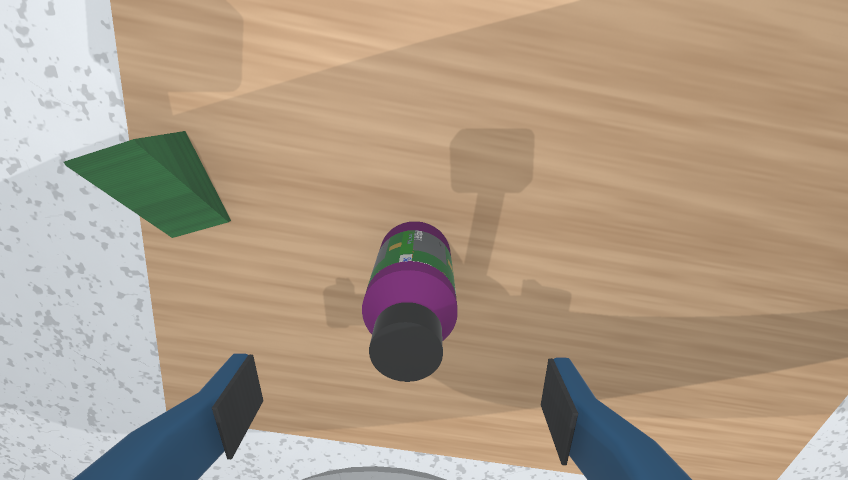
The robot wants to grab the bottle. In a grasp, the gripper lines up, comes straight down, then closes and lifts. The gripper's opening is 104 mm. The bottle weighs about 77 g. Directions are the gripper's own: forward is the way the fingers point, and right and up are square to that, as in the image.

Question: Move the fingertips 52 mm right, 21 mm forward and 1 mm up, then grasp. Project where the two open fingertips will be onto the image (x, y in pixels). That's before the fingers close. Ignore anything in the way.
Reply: (404, 339) and (655, 342)

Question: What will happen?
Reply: A finger hits the bottle on the way in.

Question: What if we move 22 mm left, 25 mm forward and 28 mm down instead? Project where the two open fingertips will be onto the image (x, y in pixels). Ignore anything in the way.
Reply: (246, 385) and (471, 388)

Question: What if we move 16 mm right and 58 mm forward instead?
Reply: (340, 295) and (542, 297)
